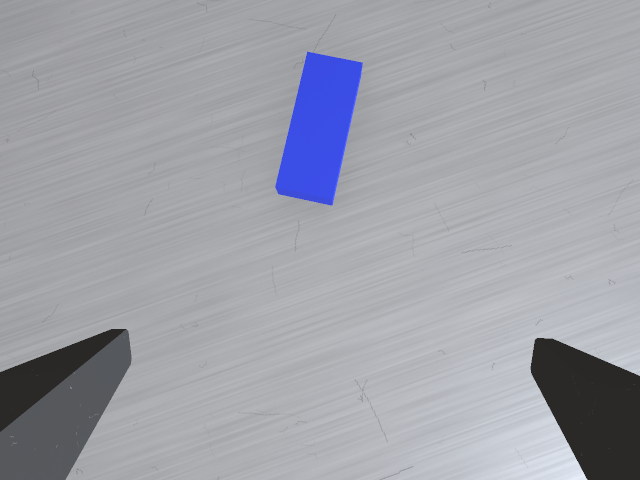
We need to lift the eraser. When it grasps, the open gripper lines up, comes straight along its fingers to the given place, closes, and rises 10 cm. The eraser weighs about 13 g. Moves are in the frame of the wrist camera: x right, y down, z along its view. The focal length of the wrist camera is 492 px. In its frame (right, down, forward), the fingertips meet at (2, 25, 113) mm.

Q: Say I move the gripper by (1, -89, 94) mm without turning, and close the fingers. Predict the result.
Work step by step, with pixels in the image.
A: Open fingertips: (218, 84) and (438, 87)
Their height above the table: 4 mm
Way in: clear.
The fingers overlap it by 11 mm from their tips.
Width at the pads: 25 mm
Once gripped, the pads press on it head-on.
Weight: about 13 g
Center of mass: (320, 129)
The pads can hold that.
Answer: It's held firmly, and lifts cleanly.
